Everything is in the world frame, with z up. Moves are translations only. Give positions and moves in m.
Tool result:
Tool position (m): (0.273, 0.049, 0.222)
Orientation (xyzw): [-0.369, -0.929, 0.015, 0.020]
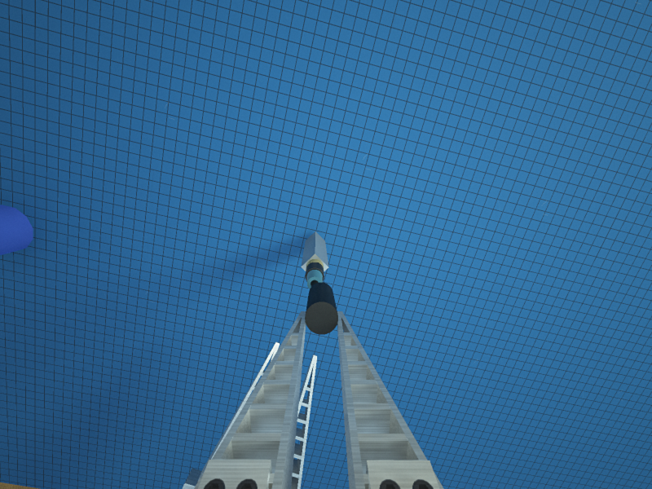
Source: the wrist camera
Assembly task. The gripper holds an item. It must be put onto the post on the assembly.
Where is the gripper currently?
(0.273, 0.049, 0.222)
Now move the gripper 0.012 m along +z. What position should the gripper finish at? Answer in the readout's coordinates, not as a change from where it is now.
(0.273, 0.049, 0.234)
